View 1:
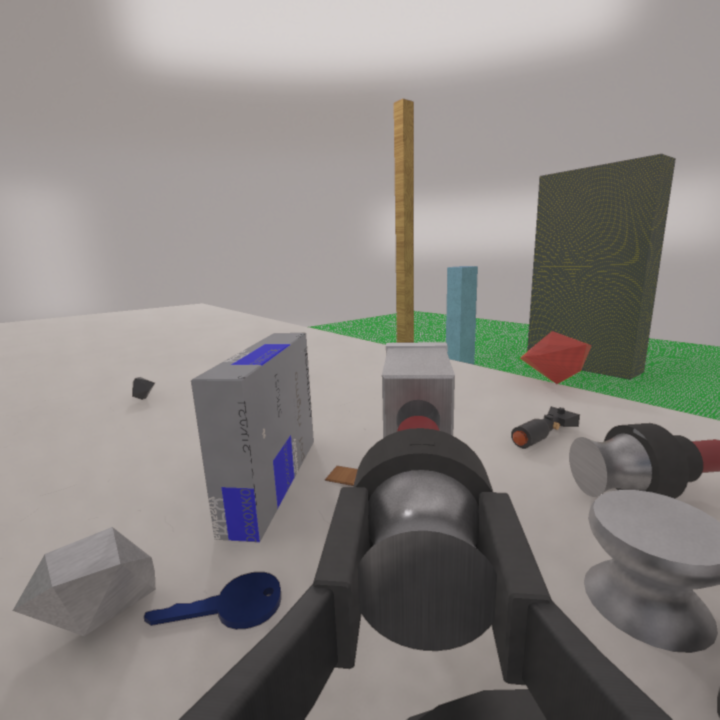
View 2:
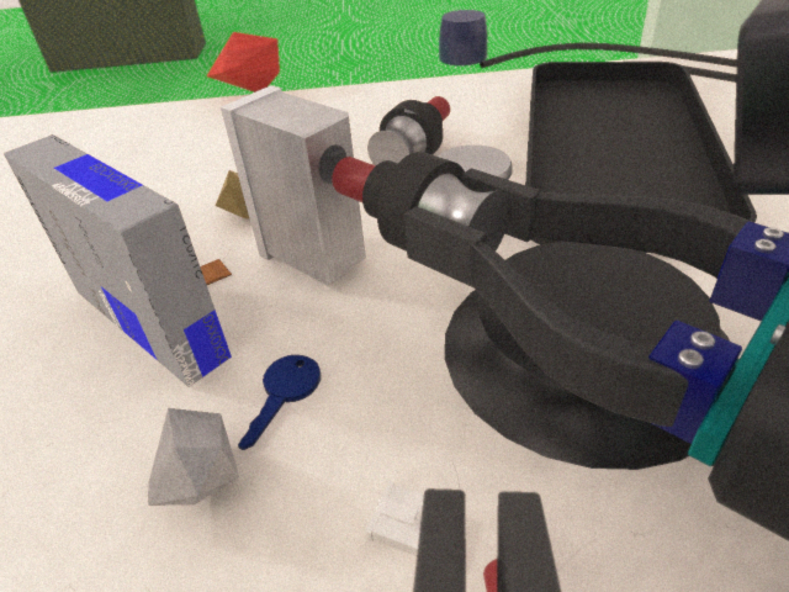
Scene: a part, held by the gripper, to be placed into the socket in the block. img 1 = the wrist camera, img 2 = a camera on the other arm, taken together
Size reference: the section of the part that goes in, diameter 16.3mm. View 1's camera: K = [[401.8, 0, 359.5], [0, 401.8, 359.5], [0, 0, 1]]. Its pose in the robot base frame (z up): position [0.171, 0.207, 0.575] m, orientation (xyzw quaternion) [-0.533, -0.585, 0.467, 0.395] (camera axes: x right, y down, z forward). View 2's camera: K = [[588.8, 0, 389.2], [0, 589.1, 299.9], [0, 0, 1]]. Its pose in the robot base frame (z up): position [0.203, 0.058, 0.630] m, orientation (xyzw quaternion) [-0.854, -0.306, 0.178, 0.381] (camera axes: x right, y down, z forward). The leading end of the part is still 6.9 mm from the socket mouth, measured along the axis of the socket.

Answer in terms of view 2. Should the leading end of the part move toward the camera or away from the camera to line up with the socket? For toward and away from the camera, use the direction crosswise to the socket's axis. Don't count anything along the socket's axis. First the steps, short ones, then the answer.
View 2: tip at (345, 175), socket at (333, 164)
View 1: tip at (418, 435), socket at (418, 420)
Let g be the gap along the axis, d the offset away from view 2's camera, and s the offset downward in view 2
s ≈ 2.4 mm
In view 2 it looks 6.3 mm out along the axis: 0.74 g + 0.68 d = 6.3
In view 1 it looks -0.2 mm across the axis (right is positive): 0.76 d - 0.65 s = -0.2
Solving: g = 6.9 mm, d = 1.8 mm
So: toward

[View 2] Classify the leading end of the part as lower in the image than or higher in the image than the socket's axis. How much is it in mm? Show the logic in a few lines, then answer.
Tip at (345, 175), socket at (333, 164)
Gap along the axis ≈ 6.9 mm
Pushed straight in, it lands at (333, 170)
Its miss has a component of 5.7 px down in the image
Scale that way ≈ 2.34 px/mm
Offset = 5.7 / 2.34 = 2.4 mm
So: 2.4 mm lower
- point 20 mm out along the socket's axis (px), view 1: (419, 443)
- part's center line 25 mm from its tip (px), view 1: (419, 469)
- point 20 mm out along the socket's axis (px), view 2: (366, 177)
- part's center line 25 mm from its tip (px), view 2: (388, 191)
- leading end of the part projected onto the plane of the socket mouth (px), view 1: (418, 427)
